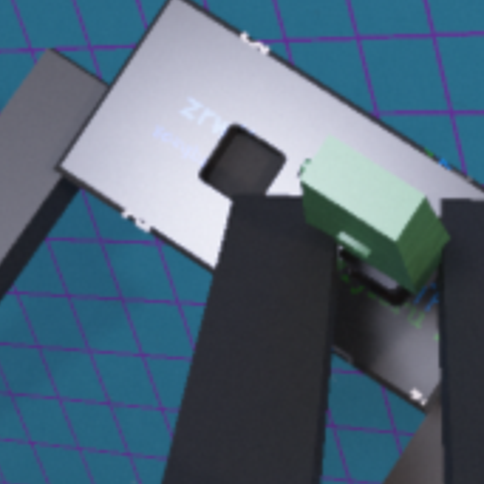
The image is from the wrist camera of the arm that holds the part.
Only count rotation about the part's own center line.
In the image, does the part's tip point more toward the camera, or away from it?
away

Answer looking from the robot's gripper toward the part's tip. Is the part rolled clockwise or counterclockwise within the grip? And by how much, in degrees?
clockwise, 32°

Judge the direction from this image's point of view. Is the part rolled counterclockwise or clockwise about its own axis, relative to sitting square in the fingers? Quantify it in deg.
clockwise, 32°

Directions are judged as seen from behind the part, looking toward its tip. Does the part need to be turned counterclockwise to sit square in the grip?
yes
